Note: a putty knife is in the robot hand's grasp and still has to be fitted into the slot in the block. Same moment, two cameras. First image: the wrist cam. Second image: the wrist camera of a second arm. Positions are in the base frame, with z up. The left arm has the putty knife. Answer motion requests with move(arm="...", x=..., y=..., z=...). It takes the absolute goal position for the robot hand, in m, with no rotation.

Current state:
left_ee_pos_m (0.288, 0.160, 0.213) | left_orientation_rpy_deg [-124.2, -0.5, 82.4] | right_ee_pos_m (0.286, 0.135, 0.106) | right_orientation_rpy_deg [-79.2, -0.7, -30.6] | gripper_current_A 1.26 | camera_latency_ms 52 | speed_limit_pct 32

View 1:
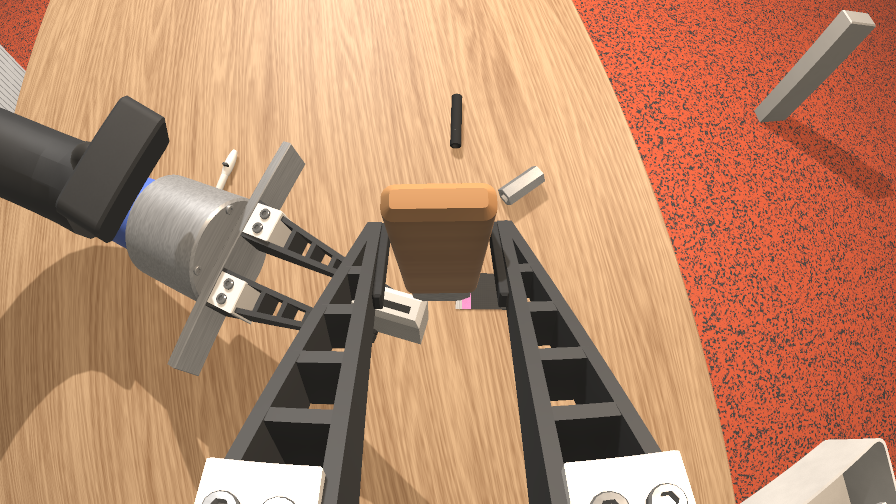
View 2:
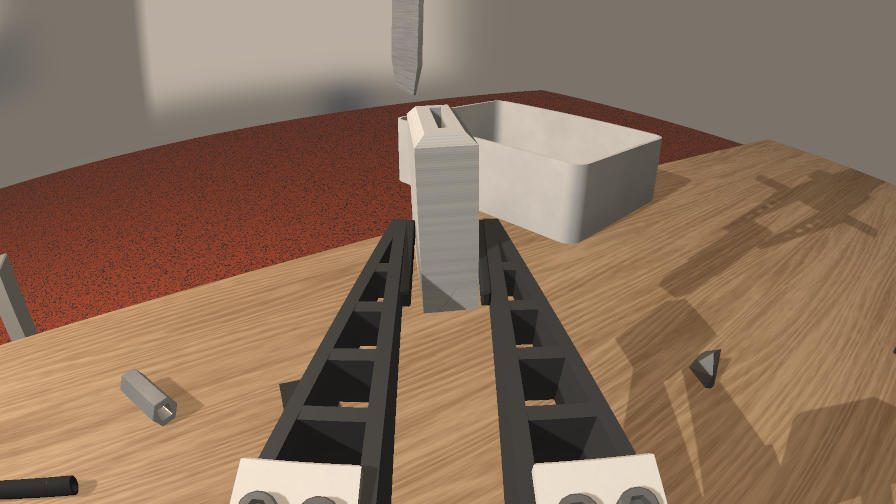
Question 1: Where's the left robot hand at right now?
(0.288, 0.160, 0.213)

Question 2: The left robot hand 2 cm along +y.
move(arm="left", x=0.288, y=0.180, z=0.213)
